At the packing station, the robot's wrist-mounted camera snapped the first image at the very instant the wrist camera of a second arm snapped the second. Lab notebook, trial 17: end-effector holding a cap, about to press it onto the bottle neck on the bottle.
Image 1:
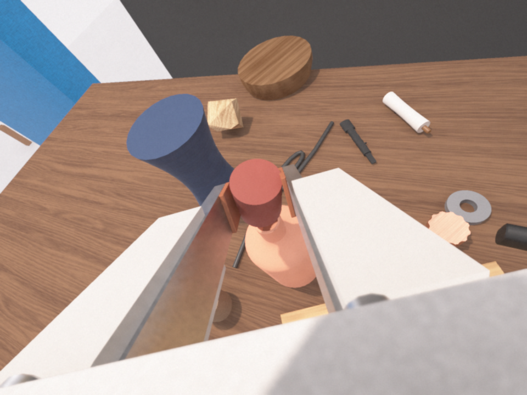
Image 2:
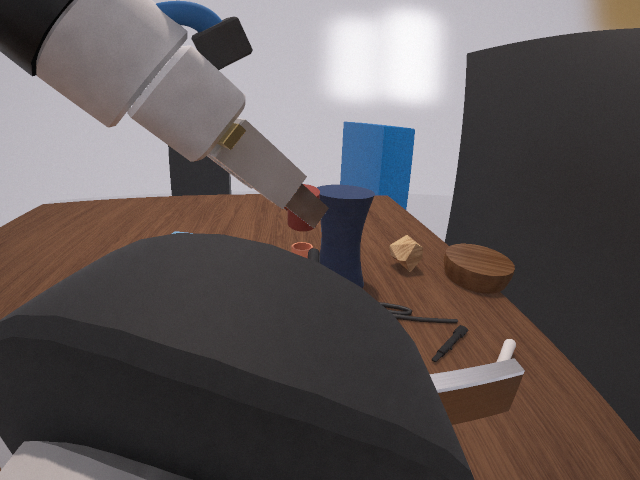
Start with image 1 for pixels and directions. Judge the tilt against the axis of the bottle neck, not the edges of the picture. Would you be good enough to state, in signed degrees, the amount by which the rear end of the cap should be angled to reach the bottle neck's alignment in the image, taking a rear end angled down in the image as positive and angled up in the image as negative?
-3°

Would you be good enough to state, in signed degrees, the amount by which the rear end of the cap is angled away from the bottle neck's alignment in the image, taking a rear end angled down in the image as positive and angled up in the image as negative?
+3°

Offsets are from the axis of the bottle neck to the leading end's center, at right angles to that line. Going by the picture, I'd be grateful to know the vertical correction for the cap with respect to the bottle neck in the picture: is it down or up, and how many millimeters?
Up, 2 mm

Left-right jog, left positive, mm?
3 mm

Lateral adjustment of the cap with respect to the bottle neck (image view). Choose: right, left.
Left

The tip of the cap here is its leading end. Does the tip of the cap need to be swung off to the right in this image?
Yes.

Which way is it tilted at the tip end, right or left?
left
